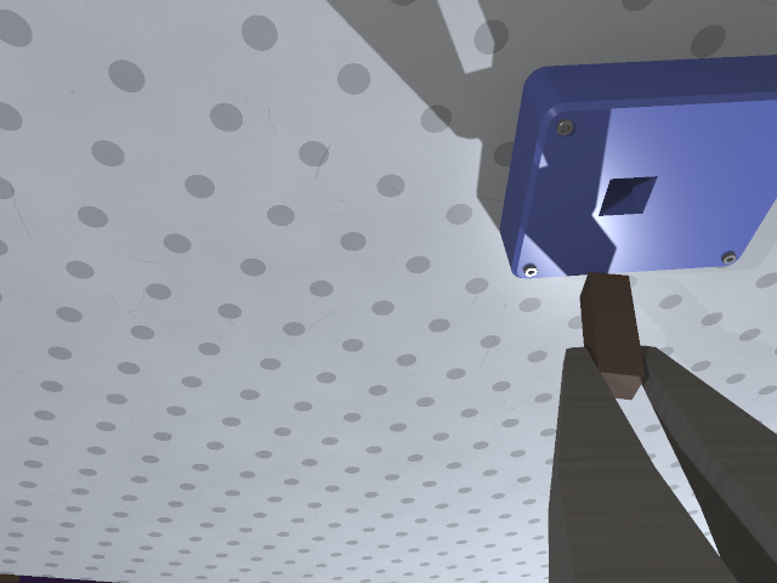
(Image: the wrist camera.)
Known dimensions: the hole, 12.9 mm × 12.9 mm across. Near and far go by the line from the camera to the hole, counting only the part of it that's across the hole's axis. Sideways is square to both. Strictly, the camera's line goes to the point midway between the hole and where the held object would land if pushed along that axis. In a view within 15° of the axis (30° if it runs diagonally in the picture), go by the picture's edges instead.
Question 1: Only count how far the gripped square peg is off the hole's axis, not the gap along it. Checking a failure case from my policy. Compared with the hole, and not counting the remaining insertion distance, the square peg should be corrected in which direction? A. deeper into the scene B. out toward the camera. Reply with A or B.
B
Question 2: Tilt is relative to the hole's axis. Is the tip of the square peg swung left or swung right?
It's swung right.
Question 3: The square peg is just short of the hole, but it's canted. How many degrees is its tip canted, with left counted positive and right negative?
-12°
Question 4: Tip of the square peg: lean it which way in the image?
Left
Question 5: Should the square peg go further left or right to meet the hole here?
right
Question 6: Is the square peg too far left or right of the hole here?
left
